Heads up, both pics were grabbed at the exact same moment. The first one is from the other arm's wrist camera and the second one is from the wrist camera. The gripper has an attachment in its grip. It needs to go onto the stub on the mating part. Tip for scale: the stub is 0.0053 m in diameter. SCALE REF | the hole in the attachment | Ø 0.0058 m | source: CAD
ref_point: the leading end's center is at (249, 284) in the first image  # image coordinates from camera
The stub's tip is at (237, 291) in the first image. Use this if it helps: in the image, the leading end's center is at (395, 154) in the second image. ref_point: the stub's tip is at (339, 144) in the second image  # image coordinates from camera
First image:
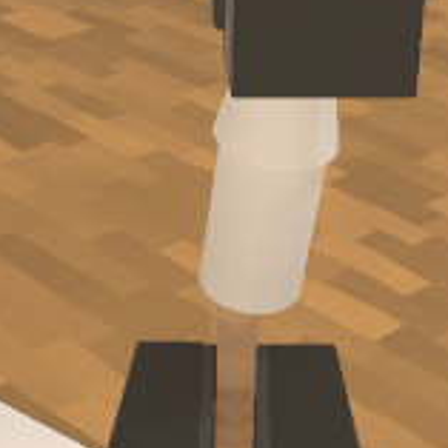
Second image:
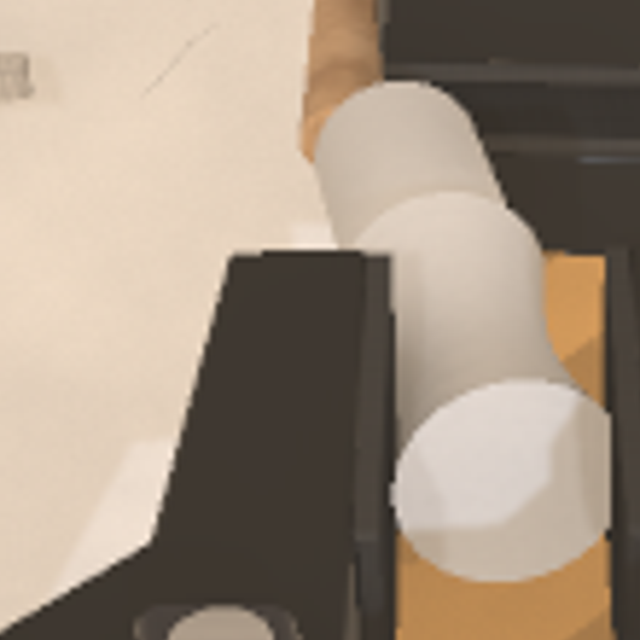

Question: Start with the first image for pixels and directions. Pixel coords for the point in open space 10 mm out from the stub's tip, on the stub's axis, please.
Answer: (239, 207)

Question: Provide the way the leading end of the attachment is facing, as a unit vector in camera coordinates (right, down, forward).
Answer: [-0.12, 0.79, 0.60]

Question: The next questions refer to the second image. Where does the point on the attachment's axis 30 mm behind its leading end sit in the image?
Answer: (478, 387)

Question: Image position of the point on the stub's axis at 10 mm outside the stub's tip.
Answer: (332, 228)

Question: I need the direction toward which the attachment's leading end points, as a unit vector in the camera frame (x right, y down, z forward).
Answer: [-0.16, -0.41, 0.90]

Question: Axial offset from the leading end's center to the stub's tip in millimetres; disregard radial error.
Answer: 3 mm

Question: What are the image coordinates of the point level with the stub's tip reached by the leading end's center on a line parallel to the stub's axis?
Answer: (396, 131)

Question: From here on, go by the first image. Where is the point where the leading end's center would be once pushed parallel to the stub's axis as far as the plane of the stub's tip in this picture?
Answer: (248, 308)

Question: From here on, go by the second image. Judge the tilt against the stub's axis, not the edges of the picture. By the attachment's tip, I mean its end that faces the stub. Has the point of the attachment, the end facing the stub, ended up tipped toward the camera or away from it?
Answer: Away from it

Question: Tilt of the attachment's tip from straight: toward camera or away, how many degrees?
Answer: Away, 7°

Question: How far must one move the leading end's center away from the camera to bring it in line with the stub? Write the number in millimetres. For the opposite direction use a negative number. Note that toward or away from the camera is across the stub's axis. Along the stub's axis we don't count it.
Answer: 1

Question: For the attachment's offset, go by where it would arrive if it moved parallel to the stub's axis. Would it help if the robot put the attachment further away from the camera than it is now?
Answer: Yes

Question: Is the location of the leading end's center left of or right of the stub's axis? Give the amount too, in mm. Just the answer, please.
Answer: right, 4 mm

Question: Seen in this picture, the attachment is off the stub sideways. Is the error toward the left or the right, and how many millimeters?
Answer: Toward the right, 4 mm

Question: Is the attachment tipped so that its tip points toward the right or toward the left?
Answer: Its tip points toward the left.

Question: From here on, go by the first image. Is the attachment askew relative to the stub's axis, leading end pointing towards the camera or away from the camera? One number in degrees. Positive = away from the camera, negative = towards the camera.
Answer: 10

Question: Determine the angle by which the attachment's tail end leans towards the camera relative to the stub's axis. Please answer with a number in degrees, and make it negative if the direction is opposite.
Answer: 10
